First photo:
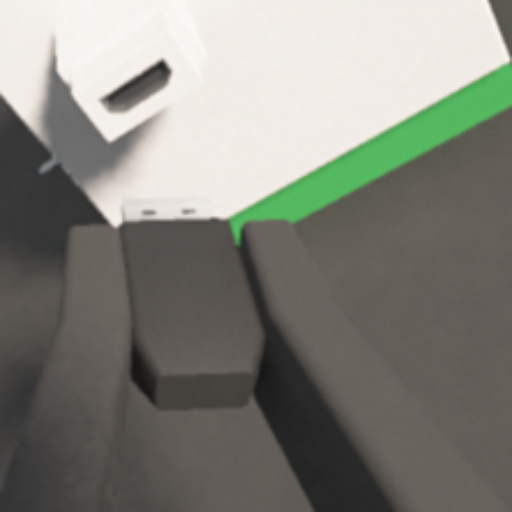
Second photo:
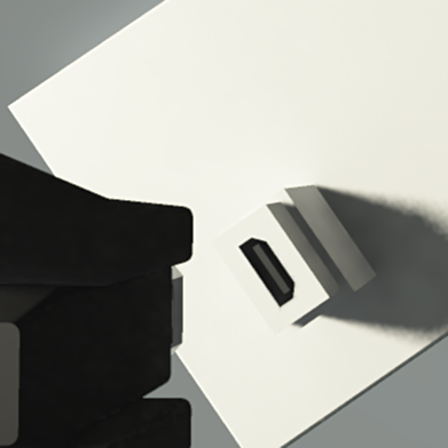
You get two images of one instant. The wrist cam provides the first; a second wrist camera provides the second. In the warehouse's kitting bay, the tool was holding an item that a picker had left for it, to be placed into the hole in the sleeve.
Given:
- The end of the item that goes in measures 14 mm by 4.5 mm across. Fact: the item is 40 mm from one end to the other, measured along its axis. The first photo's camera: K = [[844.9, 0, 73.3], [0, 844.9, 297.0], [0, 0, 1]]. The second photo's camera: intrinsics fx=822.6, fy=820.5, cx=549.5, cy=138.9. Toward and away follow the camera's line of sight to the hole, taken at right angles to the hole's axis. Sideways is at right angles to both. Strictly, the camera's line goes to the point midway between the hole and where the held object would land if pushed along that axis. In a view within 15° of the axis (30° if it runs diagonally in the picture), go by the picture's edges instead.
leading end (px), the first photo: (164, 208)
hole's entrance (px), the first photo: (138, 89)
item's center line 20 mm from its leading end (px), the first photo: (181, 288)
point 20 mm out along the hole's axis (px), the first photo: (148, 141)
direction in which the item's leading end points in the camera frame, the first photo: [-0.04, -0.66, 0.75]
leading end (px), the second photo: (168, 308)
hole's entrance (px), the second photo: (269, 269)
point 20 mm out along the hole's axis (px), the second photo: (232, 285)
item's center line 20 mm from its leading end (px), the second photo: (95, 338)
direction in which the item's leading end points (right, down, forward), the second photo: [-0.01, 0.02, 1.00]
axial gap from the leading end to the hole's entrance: 42.5 mm
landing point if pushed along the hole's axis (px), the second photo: (265, 269)
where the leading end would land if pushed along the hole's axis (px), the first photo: (138, 84)
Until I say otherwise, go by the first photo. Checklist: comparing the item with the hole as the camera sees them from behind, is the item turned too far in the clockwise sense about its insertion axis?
Yes
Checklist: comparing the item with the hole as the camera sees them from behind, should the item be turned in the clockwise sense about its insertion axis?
No
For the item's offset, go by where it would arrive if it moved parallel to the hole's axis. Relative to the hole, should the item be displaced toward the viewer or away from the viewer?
Away from the viewer
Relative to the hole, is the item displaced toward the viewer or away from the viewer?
Toward the viewer
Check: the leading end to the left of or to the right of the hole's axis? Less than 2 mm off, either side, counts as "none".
none
